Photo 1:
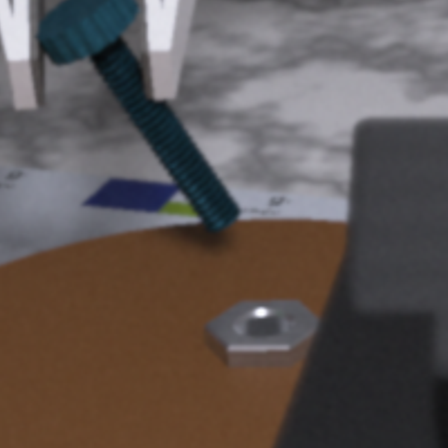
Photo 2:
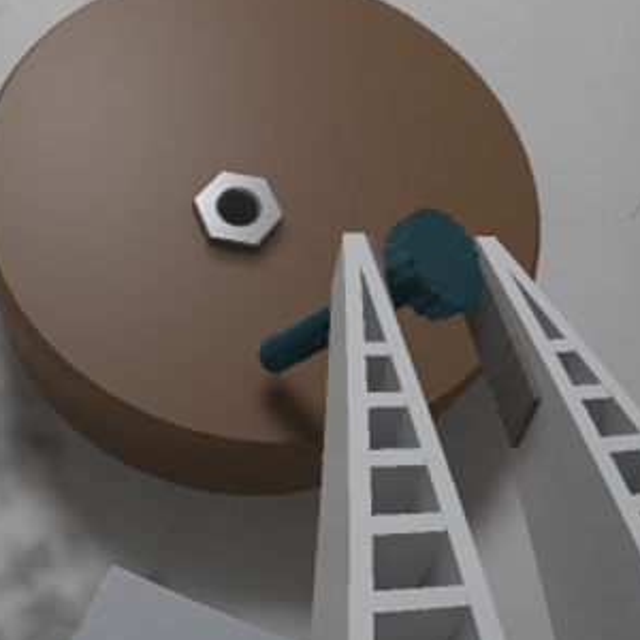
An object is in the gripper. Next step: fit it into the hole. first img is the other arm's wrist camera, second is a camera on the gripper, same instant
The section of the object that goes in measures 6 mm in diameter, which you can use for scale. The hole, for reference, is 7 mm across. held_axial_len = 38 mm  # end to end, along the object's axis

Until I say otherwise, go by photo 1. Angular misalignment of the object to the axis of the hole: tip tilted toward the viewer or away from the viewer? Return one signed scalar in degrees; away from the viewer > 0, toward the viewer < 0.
+1
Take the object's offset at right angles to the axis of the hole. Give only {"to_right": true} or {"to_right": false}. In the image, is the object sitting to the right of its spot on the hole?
{"to_right": false}
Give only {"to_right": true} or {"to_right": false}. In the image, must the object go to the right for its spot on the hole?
{"to_right": true}
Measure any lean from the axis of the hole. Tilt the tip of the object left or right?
Left
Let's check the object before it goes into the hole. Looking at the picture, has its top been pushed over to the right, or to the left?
Left
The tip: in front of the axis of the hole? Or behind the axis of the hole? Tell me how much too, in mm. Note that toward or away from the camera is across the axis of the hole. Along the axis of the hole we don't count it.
Behind, 29.0 mm
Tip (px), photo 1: (225, 221)
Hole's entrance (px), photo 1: (264, 322)
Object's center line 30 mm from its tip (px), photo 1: (110, 55)
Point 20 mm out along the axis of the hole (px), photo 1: (253, 186)
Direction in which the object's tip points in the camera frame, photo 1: [0.48, 0.76, 0.44]
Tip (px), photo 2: (271, 356)
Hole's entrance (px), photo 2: (238, 206)
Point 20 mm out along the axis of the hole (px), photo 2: (253, 140)
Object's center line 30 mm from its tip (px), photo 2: (403, 282)
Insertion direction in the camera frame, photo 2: [-0.07, 0.57, 0.82]
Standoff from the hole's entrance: 2.4 mm
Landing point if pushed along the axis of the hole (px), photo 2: (269, 362)
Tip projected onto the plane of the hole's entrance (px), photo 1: (226, 236)
